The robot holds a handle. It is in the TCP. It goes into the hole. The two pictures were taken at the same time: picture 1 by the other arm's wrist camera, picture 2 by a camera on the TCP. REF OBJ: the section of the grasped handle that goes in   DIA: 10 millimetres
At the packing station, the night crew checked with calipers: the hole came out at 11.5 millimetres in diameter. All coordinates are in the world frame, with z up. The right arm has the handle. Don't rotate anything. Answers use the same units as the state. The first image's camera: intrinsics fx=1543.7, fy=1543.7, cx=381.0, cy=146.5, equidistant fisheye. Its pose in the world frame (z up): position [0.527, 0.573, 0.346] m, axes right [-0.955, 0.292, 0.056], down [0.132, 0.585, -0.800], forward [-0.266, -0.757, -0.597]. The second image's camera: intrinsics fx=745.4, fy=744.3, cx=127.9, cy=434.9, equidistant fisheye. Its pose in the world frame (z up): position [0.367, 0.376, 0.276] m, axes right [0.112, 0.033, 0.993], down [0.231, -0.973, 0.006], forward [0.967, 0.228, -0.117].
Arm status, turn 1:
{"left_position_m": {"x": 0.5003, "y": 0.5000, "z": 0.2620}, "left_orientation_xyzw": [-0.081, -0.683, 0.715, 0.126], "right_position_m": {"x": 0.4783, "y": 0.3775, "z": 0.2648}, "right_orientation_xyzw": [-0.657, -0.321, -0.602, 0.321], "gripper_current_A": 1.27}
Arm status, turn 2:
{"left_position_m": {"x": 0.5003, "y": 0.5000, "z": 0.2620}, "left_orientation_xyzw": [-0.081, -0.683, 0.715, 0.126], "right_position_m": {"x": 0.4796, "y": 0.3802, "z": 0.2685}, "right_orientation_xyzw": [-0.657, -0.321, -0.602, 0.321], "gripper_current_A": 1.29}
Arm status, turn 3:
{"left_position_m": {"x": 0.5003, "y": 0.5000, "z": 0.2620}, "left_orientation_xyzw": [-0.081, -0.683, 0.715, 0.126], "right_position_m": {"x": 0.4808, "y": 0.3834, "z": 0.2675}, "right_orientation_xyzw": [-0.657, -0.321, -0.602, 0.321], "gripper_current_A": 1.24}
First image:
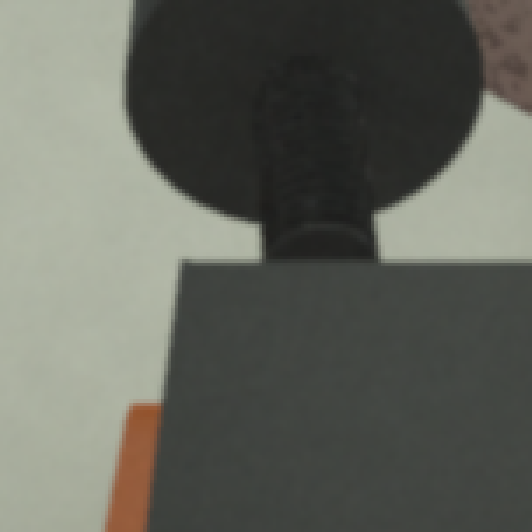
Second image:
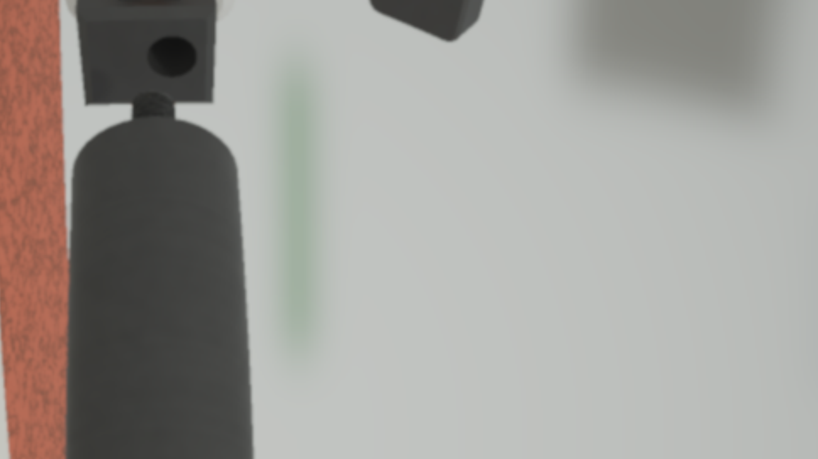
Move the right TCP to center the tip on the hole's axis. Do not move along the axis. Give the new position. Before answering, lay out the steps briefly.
Now at {"x": 0.4808, "y": 0.3834, "z": 0.2675}
Move by {"x": -0.0055, "y": 0.0019, "z": 0.0049}
x: 0.4808 - 0.0055 = 0.4753
y: 0.3834 + 0.0019 = 0.3853
z: 0.2675 + 0.0049 = 0.2724
Answer: {"x": 0.4753, "y": 0.3853, "z": 0.2724}
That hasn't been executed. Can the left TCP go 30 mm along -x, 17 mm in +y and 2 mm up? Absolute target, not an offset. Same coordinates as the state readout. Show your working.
Now at {"x": 0.5003, "y": 0.5000, "z": 0.2620}
Move by {"x": -0.0300, "y": 0.0170, "z": 0.0020}
x: 0.5003 - 0.0300 = 0.4703
y: 0.5000 + 0.0170 = 0.5170
z: 0.2620 + 0.0020 = 0.2640
Answer: {"x": 0.4703, "y": 0.5170, "z": 0.2640}
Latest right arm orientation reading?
[-0.657, -0.321, -0.602, 0.321]
